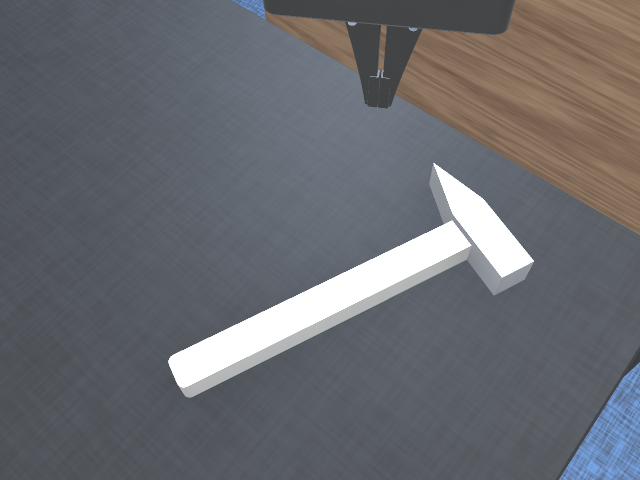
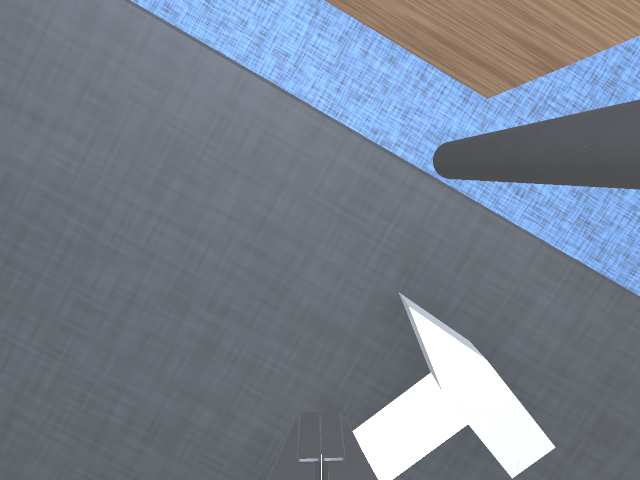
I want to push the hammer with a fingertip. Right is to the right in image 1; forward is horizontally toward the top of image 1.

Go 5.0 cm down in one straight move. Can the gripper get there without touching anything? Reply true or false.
true
